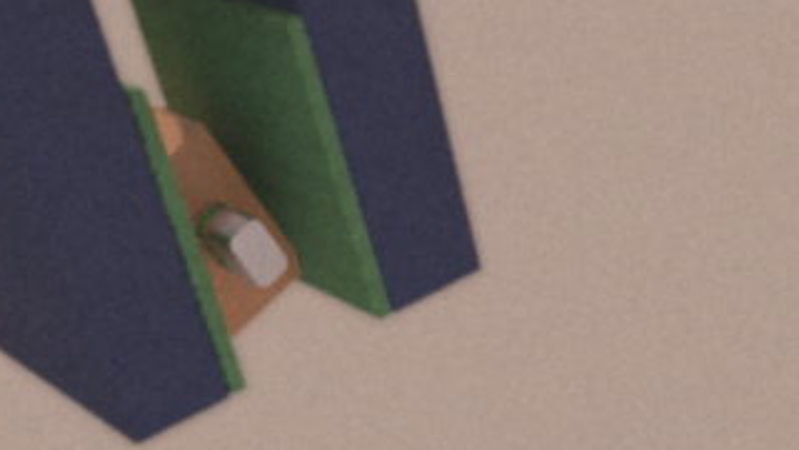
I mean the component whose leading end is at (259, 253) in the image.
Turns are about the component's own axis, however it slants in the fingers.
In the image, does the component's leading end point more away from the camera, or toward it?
Toward
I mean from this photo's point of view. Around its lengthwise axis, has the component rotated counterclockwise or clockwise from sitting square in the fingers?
Counterclockwise
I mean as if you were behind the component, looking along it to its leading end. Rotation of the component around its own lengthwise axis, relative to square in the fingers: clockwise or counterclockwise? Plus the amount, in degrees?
18° clockwise
